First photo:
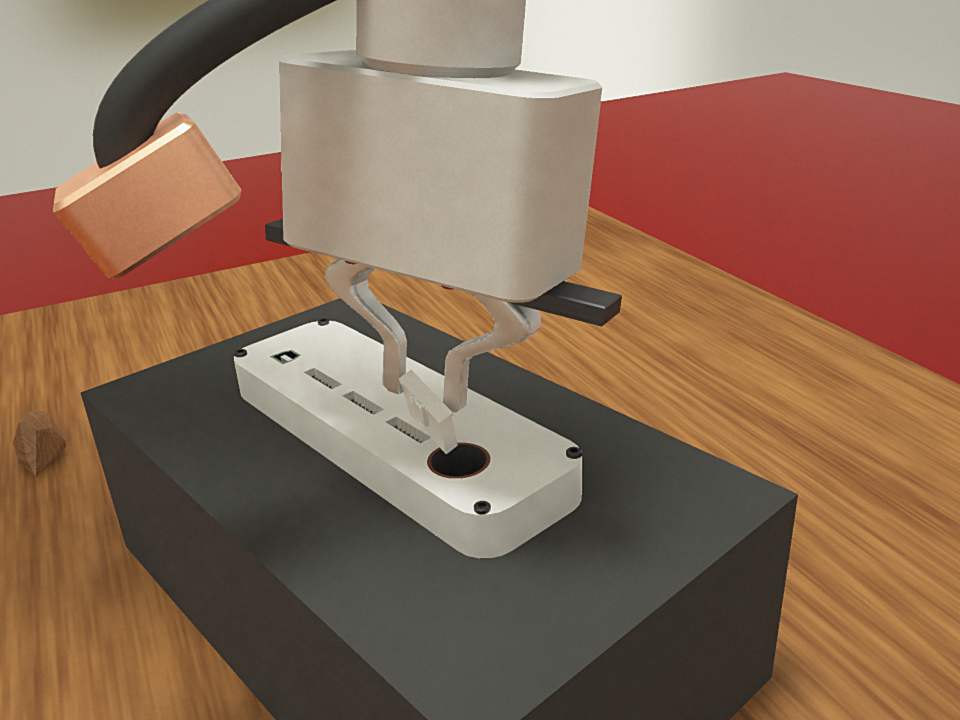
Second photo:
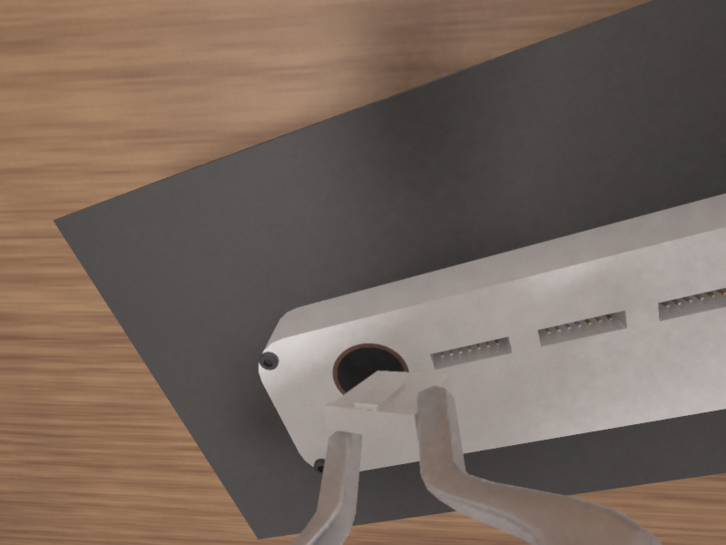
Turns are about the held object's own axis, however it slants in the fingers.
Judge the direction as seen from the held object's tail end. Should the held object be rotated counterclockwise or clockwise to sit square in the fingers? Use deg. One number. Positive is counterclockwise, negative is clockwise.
24

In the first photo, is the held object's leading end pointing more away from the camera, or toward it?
Away

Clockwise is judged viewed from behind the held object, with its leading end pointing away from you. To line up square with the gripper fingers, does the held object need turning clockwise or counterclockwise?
Counterclockwise

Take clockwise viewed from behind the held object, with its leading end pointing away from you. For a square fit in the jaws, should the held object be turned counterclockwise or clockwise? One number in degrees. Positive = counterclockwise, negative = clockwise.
24

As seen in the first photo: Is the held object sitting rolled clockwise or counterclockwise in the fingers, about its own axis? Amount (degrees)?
Clockwise, 24°
